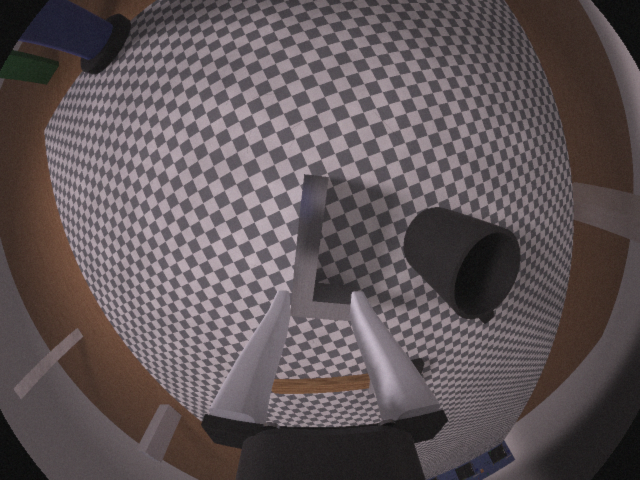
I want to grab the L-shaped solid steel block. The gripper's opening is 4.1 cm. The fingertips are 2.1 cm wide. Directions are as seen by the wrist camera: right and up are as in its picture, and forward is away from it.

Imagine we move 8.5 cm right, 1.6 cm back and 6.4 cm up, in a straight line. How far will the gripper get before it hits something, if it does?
About 6.3 cm

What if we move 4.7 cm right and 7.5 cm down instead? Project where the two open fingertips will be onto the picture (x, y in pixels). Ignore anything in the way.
[354, 391] and [403, 386]

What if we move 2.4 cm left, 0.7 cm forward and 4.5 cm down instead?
[262, 354] and [316, 357]
